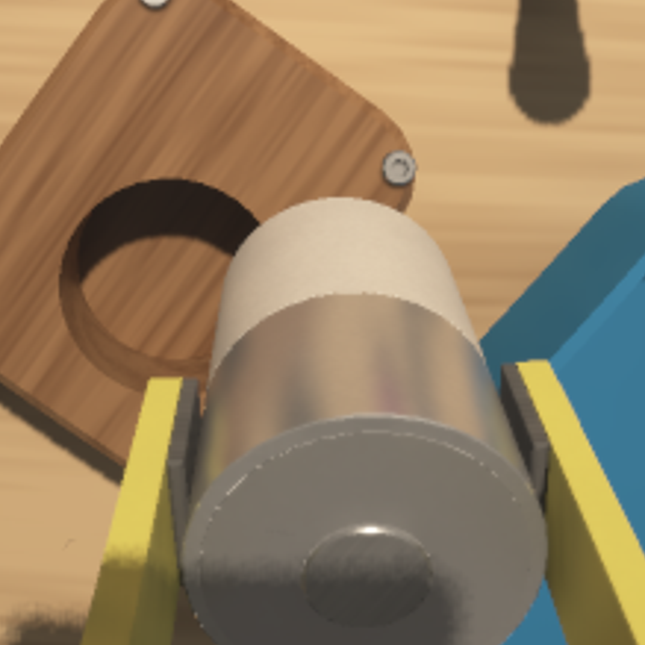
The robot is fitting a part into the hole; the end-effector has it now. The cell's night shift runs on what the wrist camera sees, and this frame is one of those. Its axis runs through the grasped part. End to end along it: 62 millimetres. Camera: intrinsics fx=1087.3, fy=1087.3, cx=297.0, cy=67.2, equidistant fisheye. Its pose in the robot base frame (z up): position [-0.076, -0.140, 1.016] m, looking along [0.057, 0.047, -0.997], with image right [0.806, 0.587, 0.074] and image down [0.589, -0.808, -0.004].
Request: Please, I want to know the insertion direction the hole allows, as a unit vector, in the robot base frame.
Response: [0.00, 0.00, -1.00]
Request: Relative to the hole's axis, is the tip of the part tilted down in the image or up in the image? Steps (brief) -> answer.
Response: Tip at [338, 308]
50 mm back along its center line: [359, 506]
If it were straight, that would be at [396, 419]
The difference has a component of 89.5 px down in the image
At about 9.51 px/mm, that's 89.5 / 9.51 = 9.4 mm
Its tail end leans asin(9.4 / 50) = 11° that way, so its tip points up in the image
Final answer: Up
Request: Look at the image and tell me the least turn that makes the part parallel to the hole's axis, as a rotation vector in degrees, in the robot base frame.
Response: [-11, -3, 0]
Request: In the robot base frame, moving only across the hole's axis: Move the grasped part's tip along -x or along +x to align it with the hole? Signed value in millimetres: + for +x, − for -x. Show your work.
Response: Move right ≈ -23.8 mm, along [0.81, 0.59, 0.00]
Move down in the image ≈ -0.7 mm, along [0.59, -0.81, 0.00]
x: -23.8 × 0.81 + -0.7 × 0.59 = -19.7 mm
Final answer: -19.7
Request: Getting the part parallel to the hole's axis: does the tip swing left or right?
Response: Left
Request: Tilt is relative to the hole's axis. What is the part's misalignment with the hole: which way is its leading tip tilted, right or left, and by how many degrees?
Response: Right, 4 degrees
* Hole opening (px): [170, 289]
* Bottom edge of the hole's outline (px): [172, 397]
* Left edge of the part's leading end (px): [220, 306]
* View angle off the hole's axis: 12 degrees
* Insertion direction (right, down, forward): [-0.07, 0.00, 1.00]
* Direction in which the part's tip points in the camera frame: [-0.01, -0.18, 0.98]
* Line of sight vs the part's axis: 23 degrees
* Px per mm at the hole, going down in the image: 6.6
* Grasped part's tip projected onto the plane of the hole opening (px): [330, 293]
